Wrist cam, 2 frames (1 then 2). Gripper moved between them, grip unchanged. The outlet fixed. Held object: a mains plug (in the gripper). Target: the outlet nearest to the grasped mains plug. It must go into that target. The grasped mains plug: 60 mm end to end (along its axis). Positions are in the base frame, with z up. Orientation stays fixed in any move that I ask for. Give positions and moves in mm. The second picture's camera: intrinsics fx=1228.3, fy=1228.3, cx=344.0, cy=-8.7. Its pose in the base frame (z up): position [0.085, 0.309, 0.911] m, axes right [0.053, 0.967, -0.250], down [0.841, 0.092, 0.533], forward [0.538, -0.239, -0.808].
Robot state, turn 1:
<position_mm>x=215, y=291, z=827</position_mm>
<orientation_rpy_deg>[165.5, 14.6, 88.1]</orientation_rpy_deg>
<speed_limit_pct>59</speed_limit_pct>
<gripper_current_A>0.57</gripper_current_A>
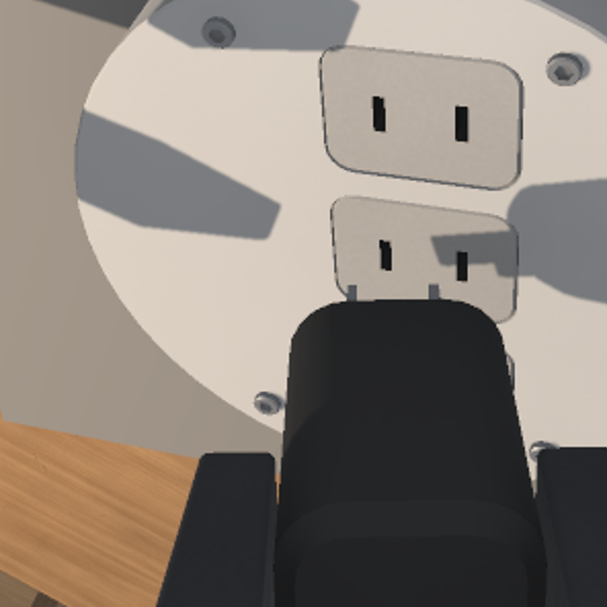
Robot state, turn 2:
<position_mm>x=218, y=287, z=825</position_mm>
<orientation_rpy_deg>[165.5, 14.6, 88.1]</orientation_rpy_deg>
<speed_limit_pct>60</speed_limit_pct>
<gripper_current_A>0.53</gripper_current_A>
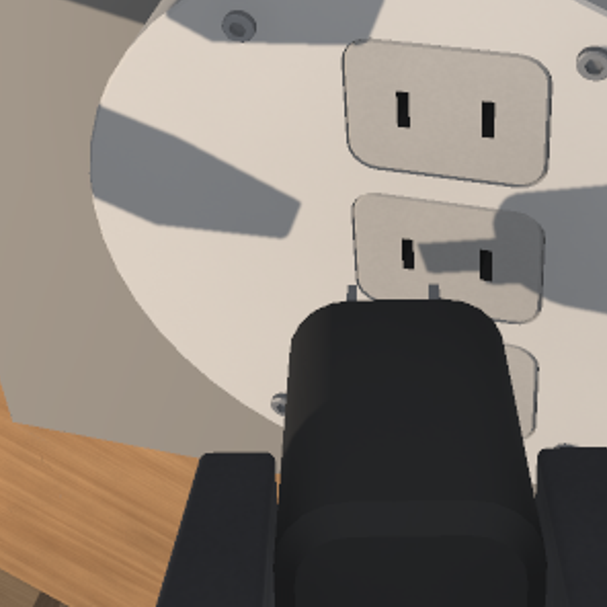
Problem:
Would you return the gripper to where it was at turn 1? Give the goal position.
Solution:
x=215, y=291, z=827
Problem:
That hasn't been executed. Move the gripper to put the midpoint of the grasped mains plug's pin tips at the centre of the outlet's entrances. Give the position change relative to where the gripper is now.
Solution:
x=-1, y=7, z=-9
